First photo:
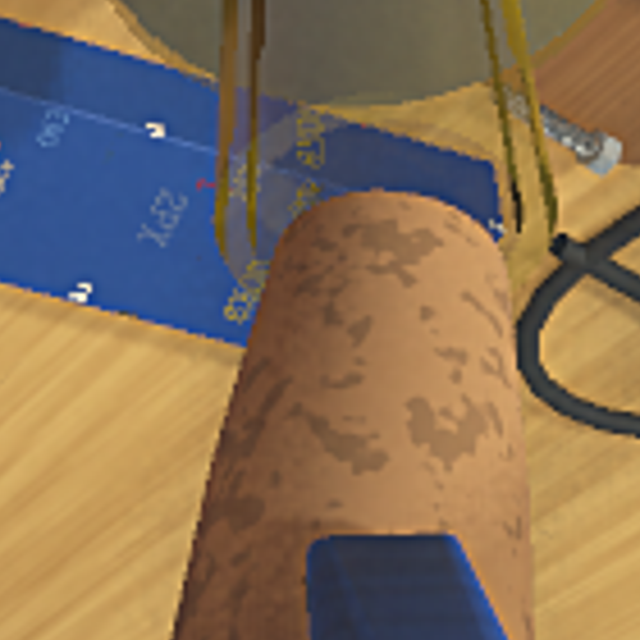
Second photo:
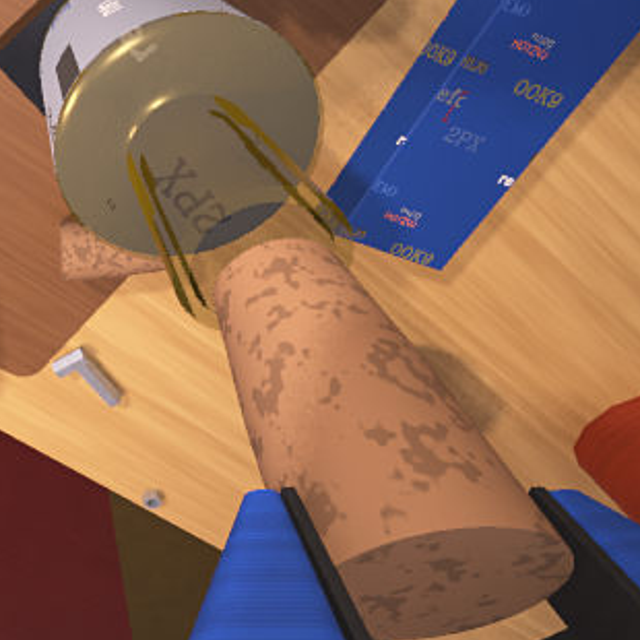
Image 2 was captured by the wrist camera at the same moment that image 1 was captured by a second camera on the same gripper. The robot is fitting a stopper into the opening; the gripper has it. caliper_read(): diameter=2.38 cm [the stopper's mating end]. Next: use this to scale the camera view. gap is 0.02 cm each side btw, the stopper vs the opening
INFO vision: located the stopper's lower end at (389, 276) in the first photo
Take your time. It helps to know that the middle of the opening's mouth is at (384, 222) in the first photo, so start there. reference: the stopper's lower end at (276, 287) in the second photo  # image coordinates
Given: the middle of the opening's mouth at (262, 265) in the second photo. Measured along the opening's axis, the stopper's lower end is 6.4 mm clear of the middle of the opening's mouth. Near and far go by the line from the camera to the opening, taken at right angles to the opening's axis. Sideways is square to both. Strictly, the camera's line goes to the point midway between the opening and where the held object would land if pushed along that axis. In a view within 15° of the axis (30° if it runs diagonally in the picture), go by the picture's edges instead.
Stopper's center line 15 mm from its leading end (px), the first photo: (375, 416)
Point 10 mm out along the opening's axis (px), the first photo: (390, 308)
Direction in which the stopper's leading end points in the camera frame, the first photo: [0.15, -0.62, 0.77]
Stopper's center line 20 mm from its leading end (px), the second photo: (329, 390)
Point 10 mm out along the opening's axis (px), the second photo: (285, 301)
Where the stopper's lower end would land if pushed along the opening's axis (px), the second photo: (262, 264)
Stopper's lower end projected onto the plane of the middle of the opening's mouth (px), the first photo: (385, 222)
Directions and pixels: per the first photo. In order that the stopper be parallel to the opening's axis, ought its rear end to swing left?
No
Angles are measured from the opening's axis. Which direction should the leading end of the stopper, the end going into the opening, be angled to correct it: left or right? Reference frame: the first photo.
left
